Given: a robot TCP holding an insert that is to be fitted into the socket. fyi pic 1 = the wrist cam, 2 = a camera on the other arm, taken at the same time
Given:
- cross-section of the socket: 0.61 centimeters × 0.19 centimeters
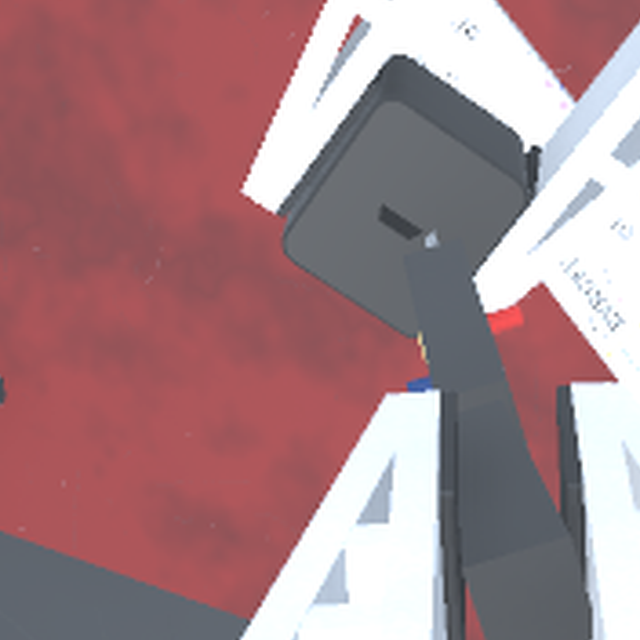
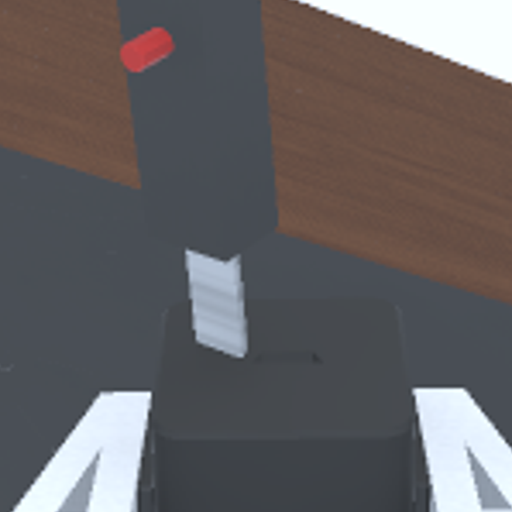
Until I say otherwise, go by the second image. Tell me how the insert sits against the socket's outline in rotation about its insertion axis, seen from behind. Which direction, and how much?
Clockwise, 38 degrees

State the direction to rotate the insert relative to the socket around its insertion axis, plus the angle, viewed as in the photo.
counterclockwise, 38°

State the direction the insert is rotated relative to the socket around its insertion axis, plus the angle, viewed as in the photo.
clockwise, 38°

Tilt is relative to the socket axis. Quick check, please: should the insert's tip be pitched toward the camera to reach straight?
Yes

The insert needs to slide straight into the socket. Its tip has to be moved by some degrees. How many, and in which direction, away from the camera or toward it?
4 degrees, toward the camera.

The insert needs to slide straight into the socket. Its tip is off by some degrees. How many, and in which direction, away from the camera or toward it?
4 degrees, away from the camera.

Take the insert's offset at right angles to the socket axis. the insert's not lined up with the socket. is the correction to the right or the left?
to the right

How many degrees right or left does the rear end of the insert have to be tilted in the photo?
4° right.

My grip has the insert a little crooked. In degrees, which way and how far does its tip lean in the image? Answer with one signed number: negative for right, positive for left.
-4°

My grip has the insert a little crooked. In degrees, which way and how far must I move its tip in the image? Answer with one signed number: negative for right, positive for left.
4°
